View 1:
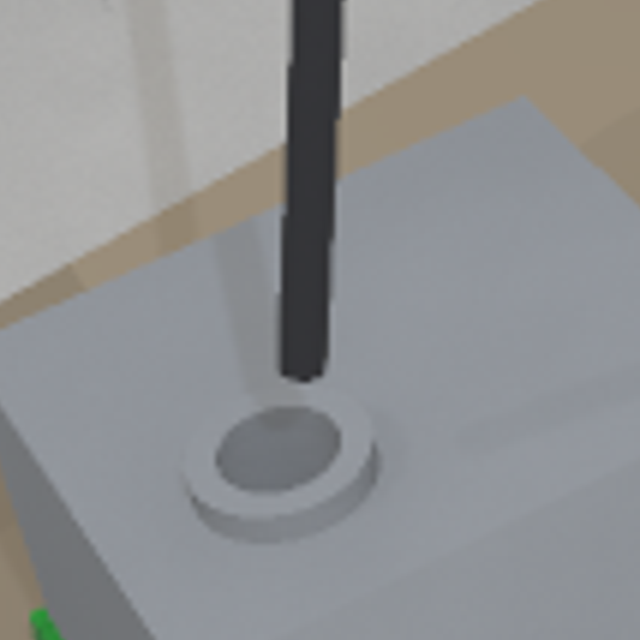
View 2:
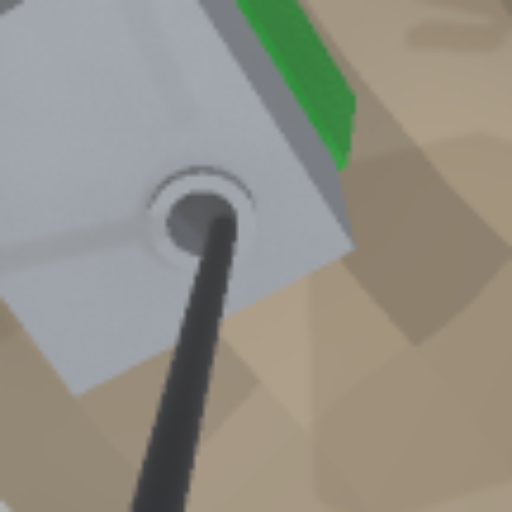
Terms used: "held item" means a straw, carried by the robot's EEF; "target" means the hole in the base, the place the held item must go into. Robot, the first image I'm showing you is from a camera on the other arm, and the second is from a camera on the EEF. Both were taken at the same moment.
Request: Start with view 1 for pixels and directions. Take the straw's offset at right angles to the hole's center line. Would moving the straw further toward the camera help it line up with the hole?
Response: No
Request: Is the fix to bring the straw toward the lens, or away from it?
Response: Away from the lens, 4.3 mm.
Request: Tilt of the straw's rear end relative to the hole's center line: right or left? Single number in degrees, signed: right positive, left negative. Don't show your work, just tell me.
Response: 13
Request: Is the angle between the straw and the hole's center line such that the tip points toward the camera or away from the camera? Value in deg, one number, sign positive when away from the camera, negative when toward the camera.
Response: 0
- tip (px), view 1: (301, 366)
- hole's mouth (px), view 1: (278, 449)
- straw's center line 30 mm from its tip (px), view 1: (314, 74)
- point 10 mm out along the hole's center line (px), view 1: (256, 365)
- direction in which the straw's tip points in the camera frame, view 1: [-0.09, 0.84, 0.53]
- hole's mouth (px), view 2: (202, 223)
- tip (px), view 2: (223, 229)
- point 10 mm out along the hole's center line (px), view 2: (202, 251)
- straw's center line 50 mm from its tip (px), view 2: (201, 324)
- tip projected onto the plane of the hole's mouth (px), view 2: (222, 196)
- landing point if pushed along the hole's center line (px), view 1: (327, 469)
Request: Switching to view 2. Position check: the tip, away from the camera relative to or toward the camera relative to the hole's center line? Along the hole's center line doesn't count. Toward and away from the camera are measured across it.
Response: toward
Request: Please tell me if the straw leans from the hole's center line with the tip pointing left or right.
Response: right
